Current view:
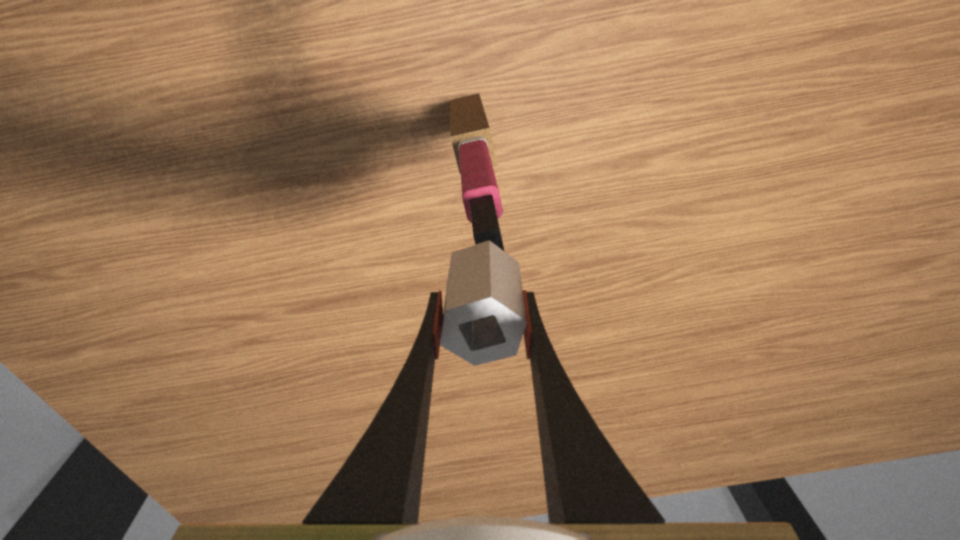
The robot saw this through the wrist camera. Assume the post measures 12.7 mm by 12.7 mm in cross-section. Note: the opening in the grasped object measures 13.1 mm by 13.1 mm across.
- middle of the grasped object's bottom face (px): (482, 272)
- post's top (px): (489, 245)
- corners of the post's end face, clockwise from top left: (475, 238), (498, 233), (502, 252), (480, 257)
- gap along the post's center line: 25.8 mm
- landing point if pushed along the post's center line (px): (478, 241)
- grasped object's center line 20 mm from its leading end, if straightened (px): (485, 303)
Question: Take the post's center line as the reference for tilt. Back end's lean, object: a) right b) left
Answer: b
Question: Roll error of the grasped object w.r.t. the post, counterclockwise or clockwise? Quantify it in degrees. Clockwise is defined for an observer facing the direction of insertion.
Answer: 8.4° counterclockwise
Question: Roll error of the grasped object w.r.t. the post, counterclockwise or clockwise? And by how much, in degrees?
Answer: 8.4° counterclockwise
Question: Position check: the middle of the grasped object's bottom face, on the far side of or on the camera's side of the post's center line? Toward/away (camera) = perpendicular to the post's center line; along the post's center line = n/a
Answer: camera's side
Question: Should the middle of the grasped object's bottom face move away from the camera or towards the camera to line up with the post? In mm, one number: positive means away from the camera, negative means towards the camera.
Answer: 2.9
